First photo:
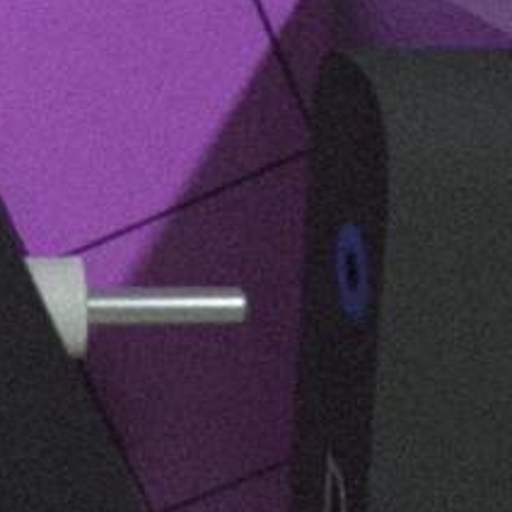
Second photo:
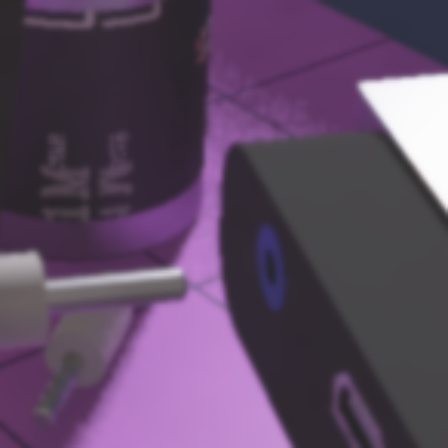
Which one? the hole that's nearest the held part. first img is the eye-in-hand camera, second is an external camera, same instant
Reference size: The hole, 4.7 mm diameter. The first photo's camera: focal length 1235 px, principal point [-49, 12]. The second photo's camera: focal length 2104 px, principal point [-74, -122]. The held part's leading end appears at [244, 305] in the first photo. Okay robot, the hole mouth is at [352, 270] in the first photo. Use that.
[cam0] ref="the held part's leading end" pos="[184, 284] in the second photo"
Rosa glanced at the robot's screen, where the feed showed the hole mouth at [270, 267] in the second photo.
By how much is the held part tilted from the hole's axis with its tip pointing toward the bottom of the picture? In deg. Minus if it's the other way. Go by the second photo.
0
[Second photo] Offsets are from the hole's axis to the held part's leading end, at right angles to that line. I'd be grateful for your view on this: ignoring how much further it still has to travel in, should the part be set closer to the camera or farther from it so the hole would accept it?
farther
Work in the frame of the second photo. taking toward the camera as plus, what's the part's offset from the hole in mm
+4 mm
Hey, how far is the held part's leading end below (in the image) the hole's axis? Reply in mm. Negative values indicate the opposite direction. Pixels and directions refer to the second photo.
1
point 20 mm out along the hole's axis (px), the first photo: [170, 272]
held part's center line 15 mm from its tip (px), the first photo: [108, 306]
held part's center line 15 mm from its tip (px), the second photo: [63, 296]
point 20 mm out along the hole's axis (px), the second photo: [113, 282]
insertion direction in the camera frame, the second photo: [0.99, -0.07, 0.13]
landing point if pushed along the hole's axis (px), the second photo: [279, 275]
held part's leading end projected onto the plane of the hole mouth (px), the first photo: [353, 304]
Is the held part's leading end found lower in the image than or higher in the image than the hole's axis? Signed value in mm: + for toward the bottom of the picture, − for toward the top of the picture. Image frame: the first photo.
4
